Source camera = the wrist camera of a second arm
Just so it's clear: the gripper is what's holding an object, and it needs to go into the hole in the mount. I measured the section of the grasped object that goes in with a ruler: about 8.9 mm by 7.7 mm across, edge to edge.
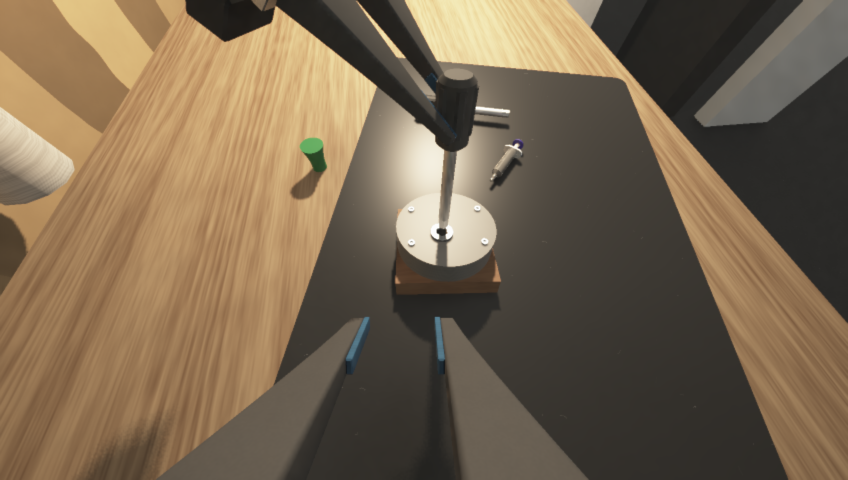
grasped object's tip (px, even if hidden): (442, 225)
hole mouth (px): (441, 231)
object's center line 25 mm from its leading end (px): (445, 204)
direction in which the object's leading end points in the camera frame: [-0.02, 0.65, 0.76]
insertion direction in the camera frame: [-0.02, 0.64, 0.76]
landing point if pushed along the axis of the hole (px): (442, 229)
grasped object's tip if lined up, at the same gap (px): (442, 227)

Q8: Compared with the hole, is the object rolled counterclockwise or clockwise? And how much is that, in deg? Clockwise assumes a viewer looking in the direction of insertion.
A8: Unclear from this view: somewhere between 6° clockwise and 25° counterclockwise. A closer look or another angle would help.

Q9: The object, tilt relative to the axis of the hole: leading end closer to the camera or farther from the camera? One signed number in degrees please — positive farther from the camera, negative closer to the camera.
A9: 0

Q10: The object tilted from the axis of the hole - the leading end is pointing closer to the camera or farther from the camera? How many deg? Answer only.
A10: 0°

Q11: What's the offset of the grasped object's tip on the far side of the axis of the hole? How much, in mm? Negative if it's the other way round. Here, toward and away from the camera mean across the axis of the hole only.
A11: 2.3

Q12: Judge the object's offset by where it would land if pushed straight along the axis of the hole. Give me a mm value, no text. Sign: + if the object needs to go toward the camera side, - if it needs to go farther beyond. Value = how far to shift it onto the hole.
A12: 2.3
